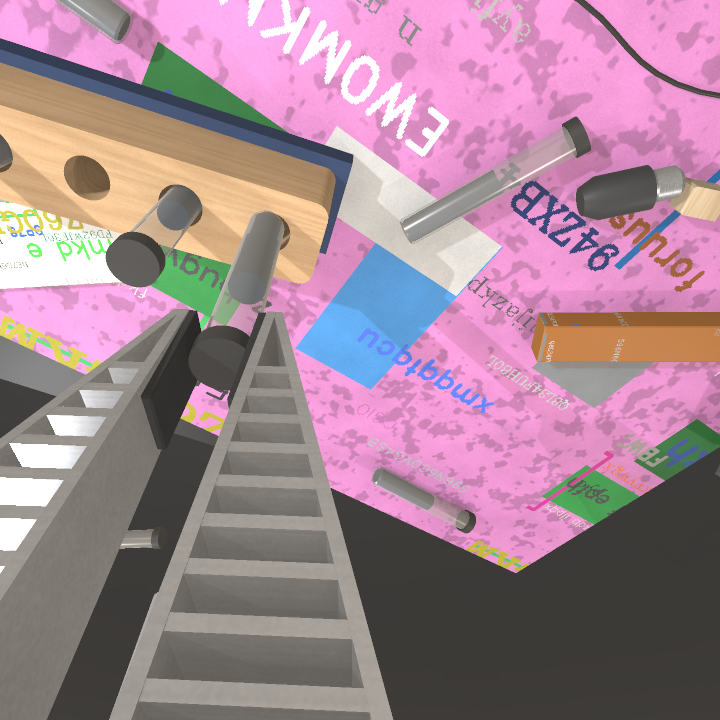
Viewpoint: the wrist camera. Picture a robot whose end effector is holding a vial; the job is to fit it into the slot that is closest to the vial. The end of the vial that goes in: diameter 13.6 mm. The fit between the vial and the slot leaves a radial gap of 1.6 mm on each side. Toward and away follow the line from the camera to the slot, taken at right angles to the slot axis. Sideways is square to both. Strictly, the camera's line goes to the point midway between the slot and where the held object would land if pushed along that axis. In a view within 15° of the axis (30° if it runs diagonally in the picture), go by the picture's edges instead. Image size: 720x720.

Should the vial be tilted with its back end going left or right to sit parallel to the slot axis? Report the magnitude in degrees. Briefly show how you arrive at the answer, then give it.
Tip at (266, 226)
50 mm back along its center line: (246, 290)
If it were straight, that would be at (239, 290)
The difference has a component of 6.0 px right
At about 3.36 px/mm, that's 6.0 / 3.36 = 1.8 mm
Its back end leans asin(1.8 / 50) = 2° that way, so its tip points left
Answer: left, 2°

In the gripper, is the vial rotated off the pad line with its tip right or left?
left

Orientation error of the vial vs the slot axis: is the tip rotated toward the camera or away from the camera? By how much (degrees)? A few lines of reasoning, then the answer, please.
Tip at (266, 226)
50 mm back along its center line: (246, 290)
If it were straight, that would be at (239, 290)
The difference has a component of 3.2 px toward the camera
At about 2.75 px/mm, that's 3.2 / 2.75 = 1.2 mm
Its back end leans asin(1.2 / 50) = 1° that way, so its tip points away from the camera
Answer: away, 1°
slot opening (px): (269, 232)
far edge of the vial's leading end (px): (261, 240)
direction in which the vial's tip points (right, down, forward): [-0.02, -0.59, 0.80]
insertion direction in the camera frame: [0.03, -0.60, 0.80]
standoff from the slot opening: 3.6 mm
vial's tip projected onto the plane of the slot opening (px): (268, 223)
